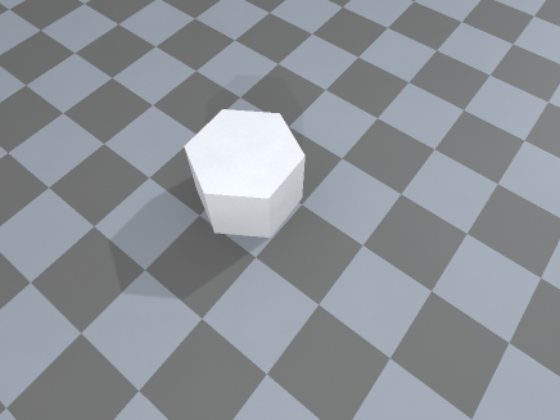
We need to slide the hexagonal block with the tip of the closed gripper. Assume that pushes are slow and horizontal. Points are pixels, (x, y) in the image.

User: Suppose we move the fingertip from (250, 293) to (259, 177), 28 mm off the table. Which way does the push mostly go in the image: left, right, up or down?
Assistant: up

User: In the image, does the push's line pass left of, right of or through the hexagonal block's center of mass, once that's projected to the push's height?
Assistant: Right of it

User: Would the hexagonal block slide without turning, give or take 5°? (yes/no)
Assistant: no
